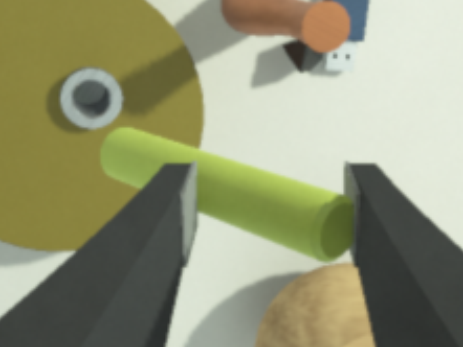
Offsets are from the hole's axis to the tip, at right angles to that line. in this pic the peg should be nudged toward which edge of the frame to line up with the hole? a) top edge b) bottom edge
b
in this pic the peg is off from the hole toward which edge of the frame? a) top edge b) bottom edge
a
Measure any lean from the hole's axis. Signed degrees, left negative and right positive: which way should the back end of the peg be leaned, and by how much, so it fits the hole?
-28°
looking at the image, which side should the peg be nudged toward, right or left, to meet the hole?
left
